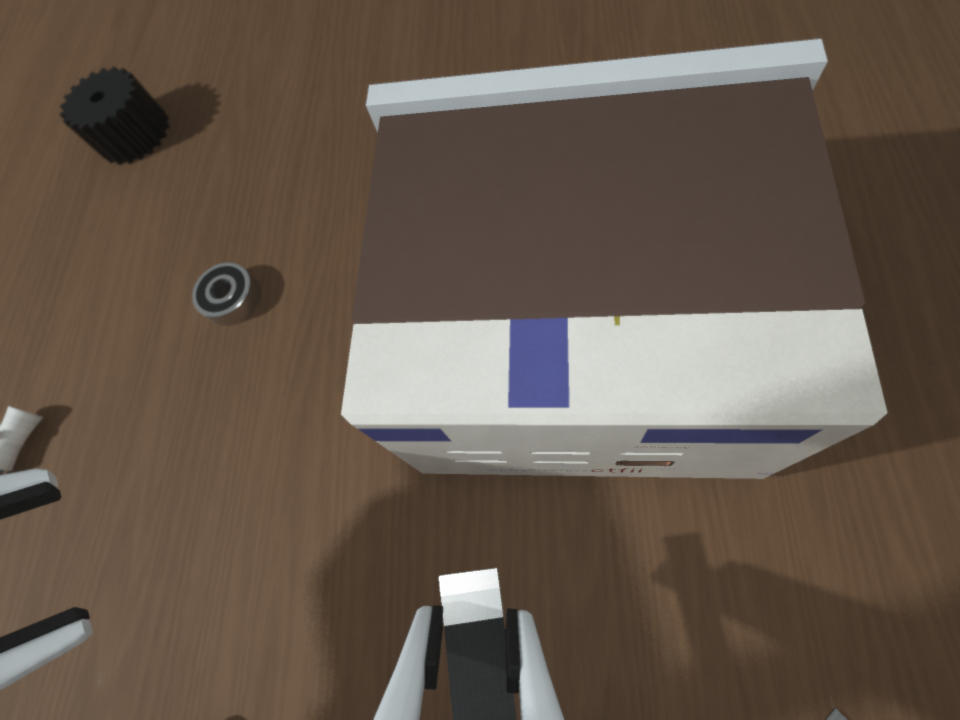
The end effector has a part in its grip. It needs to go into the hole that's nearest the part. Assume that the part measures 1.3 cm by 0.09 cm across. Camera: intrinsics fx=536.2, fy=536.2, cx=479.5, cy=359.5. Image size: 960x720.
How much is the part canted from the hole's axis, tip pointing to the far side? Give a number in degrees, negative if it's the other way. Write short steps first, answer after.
Tip at (468, 572)
20 mm back along its center line: (479, 673)
If it were straight, that would be at (463, 673)
The difference has a component of 0.5 px to the near side
At about 0.86 px/mm, that's 0.5 / 0.86 = 0.6 mm
Its rear end leans asin(0.6 / 20) = 2° that way, so its tip points to the far side
=> +2

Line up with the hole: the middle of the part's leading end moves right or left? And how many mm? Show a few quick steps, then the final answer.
Tip at (468, 572), hole at (472, 452)
Gap along the axis ≈ 28.0 mm
Pushed straight in, it lands at (473, 449)
Its miss has a component of 0.6 px right
Scale that way ≈ 4.04 px/mm
Offset = 0.6 / 4.04 = 0.1 mm
=> 0.1 mm left

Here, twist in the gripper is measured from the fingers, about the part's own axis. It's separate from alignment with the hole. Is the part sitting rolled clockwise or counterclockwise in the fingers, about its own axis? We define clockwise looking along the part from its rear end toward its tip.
clockwise

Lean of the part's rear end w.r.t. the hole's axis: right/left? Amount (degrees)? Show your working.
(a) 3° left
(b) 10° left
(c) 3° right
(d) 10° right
Tip at (468, 572)
20 mm back along its center line: (479, 673)
If it were straight, that would be at (463, 673)
The difference has a component of 16.1 px right
At about 4.72 px/mm, that's 16.1 / 4.72 = 3.4 mm
Its rear end leans asin(3.4 / 20) = 10° that way, so its tip points left
=> d

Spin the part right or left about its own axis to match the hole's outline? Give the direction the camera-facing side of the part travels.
left

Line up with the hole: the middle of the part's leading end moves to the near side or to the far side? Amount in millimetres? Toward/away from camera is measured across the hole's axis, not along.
3.5 mm to the far side

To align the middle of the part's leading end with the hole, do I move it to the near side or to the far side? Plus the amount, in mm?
3.5 mm to the far side

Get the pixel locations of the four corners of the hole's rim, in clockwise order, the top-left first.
(445, 451), (500, 451), (500, 453), (446, 452)

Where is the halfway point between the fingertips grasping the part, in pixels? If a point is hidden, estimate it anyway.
(474, 618)

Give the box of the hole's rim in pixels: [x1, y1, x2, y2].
[445, 451, 500, 453]

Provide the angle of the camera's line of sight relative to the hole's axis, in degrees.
78
